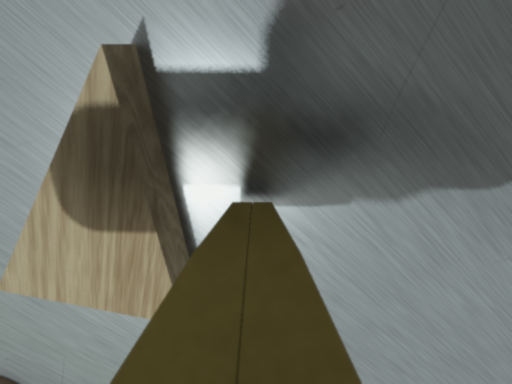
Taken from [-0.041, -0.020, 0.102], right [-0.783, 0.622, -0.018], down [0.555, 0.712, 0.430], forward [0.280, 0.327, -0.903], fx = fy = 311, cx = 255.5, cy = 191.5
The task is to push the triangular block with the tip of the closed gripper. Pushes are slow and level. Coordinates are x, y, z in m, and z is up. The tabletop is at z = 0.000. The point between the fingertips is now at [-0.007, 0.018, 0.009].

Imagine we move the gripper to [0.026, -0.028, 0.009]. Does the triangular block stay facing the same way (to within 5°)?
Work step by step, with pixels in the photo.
The push goes from [252, 210] to [84, 165].
In the photo, it goes mostly left.
The center of mass is at [110, 224]. Projected to the push's height, it's at [113, 220].
The push's line passes above the center of mass.
Pushing left, above the center of mass, turns it counterclockwise.
Answer: No
